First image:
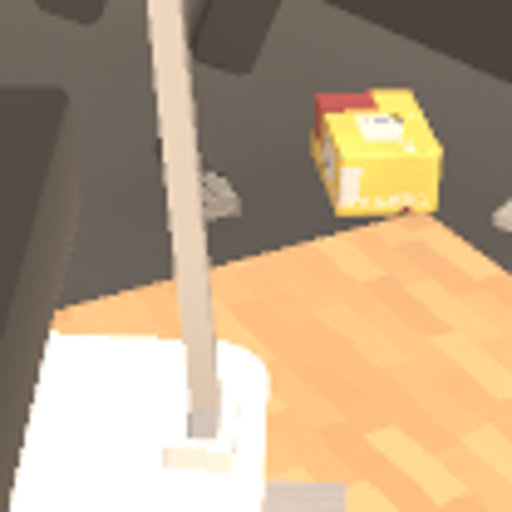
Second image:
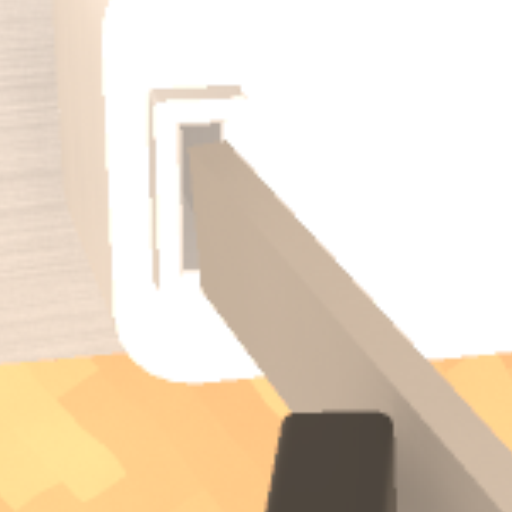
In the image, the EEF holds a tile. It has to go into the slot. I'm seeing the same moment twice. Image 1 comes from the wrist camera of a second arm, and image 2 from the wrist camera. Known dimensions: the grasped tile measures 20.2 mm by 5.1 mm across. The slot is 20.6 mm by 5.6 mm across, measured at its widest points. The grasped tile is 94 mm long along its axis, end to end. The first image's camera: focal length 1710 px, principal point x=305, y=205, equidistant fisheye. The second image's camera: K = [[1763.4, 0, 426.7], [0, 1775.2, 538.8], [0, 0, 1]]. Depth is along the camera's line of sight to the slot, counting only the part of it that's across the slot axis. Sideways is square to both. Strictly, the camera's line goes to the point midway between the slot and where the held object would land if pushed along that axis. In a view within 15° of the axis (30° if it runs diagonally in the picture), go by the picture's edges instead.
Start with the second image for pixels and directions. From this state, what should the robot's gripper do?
Tilt the tile's tail end 5° to the left and 3° nearer to the camera, pivoting on its leading end. Roll it 4° clockwise, as seen from its tail end. Then push it straight in.
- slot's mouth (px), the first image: x=203, y=404
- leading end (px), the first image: x=204, y=379
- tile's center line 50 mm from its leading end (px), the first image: x=179, y=136
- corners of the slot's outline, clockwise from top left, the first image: x=192, y=373, x=221, y=374, x=215, y=438, x=185, y=436
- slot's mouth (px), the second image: x=203, y=201
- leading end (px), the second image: x=213, y=216
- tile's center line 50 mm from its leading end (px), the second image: x=355, y=390
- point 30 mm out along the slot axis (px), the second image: x=255, y=293
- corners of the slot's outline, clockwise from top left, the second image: x=181, y=127, x=223, y=124, x=224, y=271, x=184, y=274
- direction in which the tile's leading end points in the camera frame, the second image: [-0.40, -0.52, 0.76]
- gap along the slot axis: 5.9 mm
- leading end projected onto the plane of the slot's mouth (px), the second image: x=203, y=199
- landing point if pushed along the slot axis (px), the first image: x=203, y=405
